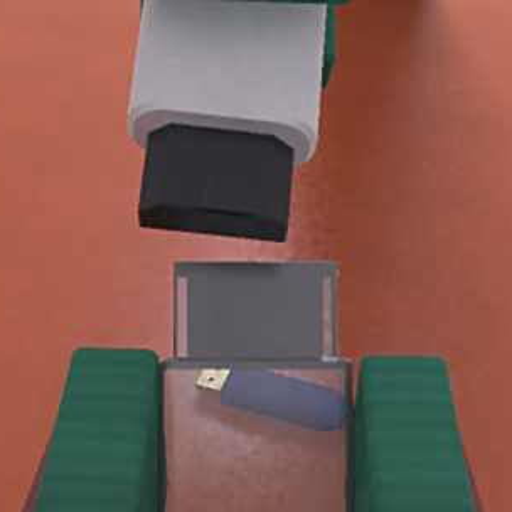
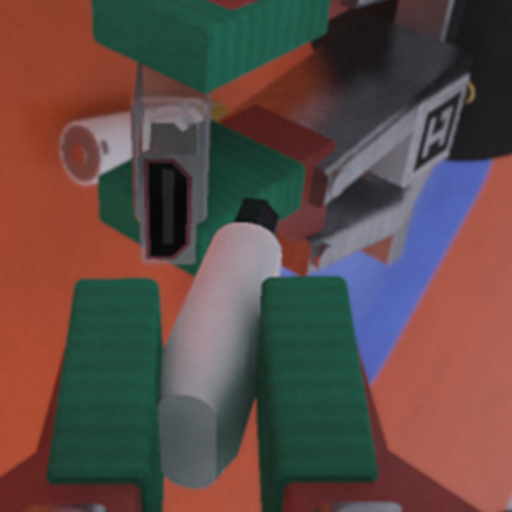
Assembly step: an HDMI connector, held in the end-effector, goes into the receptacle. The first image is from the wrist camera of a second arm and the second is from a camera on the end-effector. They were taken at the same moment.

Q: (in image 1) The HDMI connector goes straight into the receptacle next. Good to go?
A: Not yet. Tilt the HDMI connector's tail end 5° to the left and 14° nearer to the camera, pivoting on its leading end. Turn it 2° clockwise, as seen from its tail end. Move the HDMI connector 4.1 mm to the right and 12.0 mm further from the camera. Then push it straight in.
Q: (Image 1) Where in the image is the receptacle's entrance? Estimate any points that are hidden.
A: [254, 269]
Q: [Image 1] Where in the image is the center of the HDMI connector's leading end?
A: [212, 224]
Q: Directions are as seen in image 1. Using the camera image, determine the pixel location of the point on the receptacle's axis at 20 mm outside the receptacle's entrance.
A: [254, 85]
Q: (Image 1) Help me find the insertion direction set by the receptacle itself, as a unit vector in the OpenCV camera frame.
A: [0.00, 1.00, -0.06]
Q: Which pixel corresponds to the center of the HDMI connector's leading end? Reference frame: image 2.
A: [260, 246]
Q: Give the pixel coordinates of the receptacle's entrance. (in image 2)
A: [168, 211]
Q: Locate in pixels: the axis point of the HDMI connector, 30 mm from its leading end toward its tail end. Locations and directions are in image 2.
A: [204, 397]
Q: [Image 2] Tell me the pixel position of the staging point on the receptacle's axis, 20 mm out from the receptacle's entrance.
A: [162, 319]
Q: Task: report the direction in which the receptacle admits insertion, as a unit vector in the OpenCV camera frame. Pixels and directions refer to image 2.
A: [0.01, -0.73, 0.69]
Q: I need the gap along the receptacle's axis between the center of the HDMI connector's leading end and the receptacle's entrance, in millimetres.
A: 1.3 mm
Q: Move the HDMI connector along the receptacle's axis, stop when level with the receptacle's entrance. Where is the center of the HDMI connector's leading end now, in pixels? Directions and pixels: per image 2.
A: [260, 240]
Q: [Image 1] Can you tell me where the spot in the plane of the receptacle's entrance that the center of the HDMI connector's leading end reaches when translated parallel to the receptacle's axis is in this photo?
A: [212, 237]
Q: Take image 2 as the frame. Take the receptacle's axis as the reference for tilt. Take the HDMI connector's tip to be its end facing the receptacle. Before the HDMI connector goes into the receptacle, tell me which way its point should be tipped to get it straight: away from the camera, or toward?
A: Toward
